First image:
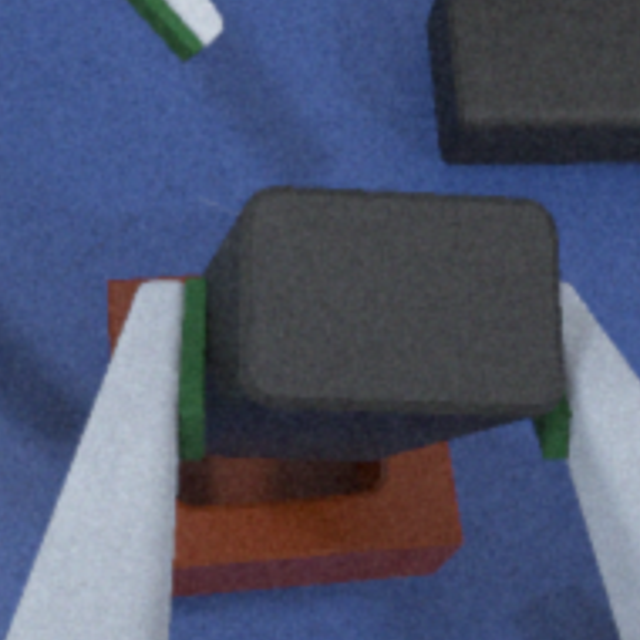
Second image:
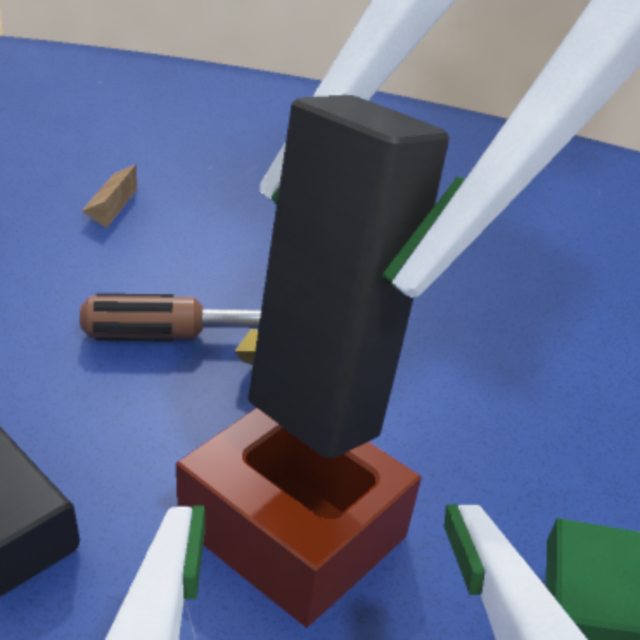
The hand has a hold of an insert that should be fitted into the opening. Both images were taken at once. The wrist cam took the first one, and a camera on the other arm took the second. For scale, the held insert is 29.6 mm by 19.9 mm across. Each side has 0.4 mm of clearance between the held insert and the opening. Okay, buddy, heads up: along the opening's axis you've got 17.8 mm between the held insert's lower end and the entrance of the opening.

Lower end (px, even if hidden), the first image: x=281, y=382
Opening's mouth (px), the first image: x=271, y=424
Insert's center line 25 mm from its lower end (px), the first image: x=312, y=360
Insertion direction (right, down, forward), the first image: [-0.06, 0.49, 0.87]
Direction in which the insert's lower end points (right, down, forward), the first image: [-0.12, 0.33, 0.94]
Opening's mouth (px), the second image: x=310, y=466
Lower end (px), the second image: x=313, y=418
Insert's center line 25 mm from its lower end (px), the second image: x=331, y=327
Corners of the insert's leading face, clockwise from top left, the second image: x=247, y=401, x=300, y=381, x=380, y=435, x=327, y=460
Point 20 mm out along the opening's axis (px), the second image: x=317, y=409
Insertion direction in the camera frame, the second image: [-0.04, 0.77, 0.64]
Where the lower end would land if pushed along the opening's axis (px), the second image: x=307, y=468
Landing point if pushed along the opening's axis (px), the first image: x=270, y=416
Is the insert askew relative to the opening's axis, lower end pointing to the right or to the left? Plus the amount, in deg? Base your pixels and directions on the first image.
6° left
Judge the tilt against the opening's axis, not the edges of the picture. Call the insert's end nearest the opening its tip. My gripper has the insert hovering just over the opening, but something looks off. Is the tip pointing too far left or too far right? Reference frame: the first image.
Too far left.
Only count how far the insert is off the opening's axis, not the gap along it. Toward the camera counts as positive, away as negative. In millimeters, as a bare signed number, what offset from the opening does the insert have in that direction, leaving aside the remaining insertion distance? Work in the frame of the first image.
-1.1
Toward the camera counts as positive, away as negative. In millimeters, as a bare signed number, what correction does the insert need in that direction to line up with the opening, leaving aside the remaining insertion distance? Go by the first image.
1.1
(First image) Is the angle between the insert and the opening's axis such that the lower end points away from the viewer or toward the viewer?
Away
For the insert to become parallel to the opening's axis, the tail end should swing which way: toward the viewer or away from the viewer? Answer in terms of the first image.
Away
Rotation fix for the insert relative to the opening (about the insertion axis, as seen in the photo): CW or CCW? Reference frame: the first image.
CCW
